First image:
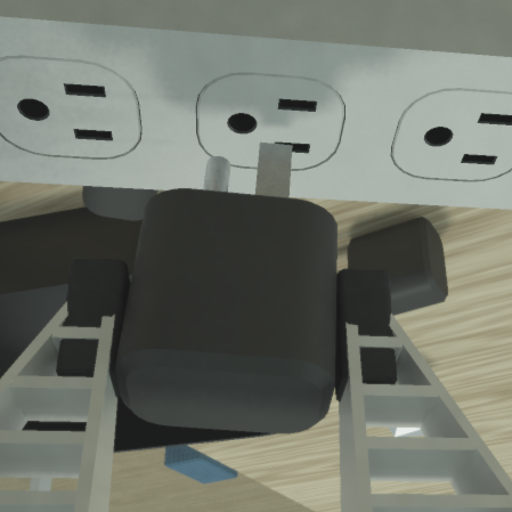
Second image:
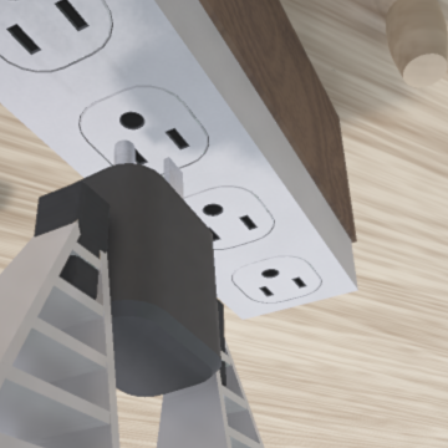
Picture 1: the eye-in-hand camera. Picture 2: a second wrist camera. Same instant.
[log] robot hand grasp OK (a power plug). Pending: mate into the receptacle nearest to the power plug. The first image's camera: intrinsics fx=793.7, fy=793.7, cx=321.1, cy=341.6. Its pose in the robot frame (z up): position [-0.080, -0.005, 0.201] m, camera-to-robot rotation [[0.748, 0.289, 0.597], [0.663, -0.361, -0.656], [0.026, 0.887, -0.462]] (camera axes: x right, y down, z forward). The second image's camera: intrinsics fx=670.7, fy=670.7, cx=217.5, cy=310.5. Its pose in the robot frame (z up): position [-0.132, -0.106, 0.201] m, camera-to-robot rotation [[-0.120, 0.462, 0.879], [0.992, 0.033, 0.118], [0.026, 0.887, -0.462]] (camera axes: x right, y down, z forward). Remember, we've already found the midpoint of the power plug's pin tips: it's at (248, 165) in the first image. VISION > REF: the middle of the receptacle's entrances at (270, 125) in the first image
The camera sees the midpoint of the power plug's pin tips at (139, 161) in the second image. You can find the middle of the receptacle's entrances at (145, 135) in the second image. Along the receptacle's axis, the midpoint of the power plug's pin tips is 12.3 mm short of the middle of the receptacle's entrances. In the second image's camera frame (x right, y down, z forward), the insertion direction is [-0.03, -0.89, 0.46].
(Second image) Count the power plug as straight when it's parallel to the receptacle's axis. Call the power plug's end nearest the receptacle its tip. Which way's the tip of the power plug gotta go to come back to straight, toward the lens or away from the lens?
Toward
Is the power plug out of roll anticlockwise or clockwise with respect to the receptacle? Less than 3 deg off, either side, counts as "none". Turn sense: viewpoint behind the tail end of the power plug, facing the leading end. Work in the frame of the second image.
none
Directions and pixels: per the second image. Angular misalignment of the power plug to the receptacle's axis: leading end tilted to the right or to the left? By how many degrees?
Left, 1 deg
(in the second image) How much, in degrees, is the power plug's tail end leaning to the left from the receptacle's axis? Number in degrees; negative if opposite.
-1
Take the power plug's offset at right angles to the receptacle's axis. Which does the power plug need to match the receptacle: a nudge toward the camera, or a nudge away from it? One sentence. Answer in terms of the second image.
It needs a nudge away from the camera.
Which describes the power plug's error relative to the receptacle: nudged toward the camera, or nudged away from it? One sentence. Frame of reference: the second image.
It's nudged toward the camera.
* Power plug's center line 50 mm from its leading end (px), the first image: (226, 384)
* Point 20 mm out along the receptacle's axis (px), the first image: (269, 202)
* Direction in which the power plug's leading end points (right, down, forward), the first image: [0.02, -0.85, 0.53]
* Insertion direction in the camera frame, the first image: [-0.03, -0.89, 0.46]
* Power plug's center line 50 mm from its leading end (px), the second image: (138, 345)
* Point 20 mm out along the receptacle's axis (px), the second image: (143, 199)
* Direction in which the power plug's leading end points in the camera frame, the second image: [-0.06, -0.84, 0.53]
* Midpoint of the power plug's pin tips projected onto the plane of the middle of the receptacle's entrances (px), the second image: (140, 122)
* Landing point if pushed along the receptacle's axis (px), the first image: (249, 119)
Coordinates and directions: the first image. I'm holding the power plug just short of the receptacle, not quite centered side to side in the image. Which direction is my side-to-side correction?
Rightward.
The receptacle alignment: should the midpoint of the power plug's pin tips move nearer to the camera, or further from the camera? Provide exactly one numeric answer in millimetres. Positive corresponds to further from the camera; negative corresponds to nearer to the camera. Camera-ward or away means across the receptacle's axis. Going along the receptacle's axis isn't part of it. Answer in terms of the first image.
+1.7
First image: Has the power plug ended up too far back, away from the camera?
No
